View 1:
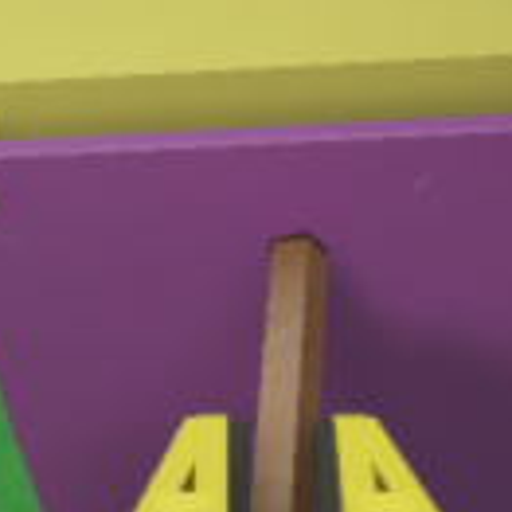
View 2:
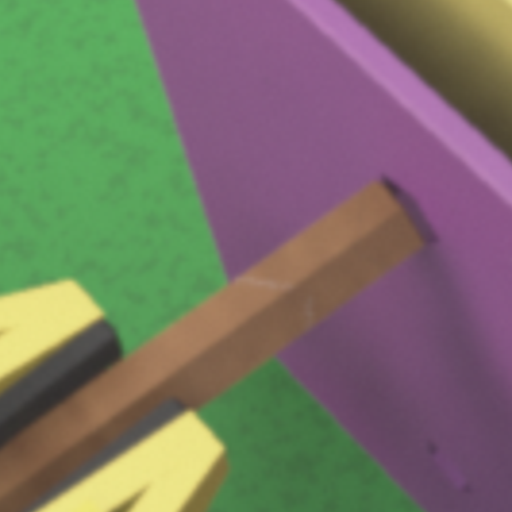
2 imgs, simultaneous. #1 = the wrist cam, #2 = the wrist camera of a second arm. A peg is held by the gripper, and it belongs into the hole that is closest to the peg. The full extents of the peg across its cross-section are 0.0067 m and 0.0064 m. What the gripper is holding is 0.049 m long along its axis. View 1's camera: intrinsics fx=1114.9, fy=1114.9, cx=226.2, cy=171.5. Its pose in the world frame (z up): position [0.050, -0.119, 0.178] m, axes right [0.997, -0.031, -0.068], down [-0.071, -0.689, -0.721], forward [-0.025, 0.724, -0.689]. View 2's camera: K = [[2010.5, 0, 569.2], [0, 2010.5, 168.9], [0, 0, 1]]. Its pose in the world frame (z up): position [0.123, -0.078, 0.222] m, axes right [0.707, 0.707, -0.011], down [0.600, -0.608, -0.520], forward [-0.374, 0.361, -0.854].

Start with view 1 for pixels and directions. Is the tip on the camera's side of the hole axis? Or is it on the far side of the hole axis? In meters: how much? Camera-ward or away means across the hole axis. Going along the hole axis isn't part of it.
camera's side, 0.0006 m
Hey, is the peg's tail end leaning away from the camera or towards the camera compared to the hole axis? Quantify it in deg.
away, 7 degrees
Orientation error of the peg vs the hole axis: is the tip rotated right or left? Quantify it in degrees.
right, 6 degrees
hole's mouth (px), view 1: (297, 252)
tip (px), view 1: (297, 252)
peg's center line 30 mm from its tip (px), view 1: (280, 496)
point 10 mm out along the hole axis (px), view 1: (301, 318)
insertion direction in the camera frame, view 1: [0.00, -0.69, 0.72]
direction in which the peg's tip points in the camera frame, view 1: [0.10, -0.78, 0.62]
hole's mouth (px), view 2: (408, 211)
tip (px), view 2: (402, 212)
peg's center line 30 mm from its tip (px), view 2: (94, 434)
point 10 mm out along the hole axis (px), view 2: (314, 285)
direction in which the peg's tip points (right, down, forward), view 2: [0.79, -0.58, 0.20]
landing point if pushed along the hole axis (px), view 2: (408, 207)
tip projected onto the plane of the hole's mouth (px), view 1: (297, 248)
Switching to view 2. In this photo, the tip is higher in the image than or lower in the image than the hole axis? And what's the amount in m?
higher, 0.0003 m
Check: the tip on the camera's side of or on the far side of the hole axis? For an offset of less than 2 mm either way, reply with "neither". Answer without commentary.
neither
